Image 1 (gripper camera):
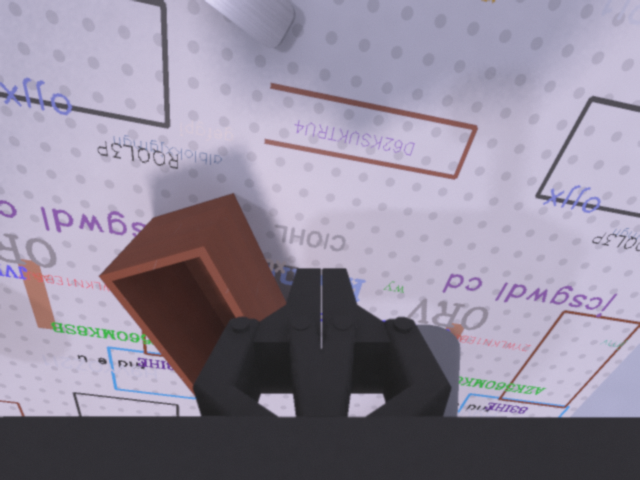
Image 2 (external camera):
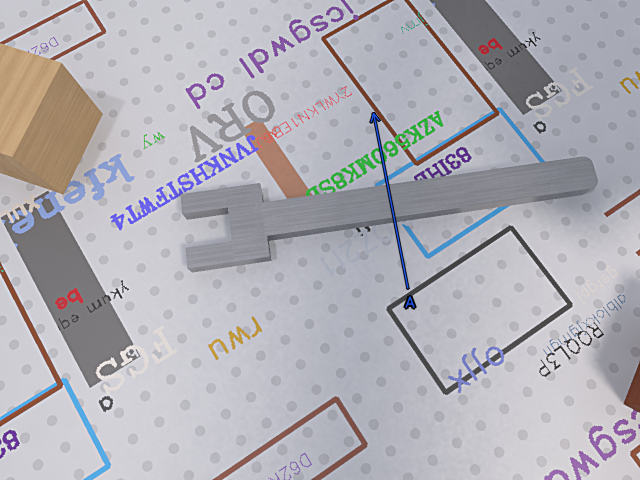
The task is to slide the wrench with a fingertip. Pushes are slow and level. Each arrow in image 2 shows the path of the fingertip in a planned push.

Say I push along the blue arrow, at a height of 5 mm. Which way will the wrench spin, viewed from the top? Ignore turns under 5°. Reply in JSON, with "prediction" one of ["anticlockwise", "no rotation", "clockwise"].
{"prediction": "anticlockwise"}

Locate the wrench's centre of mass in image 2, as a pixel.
[372, 206]
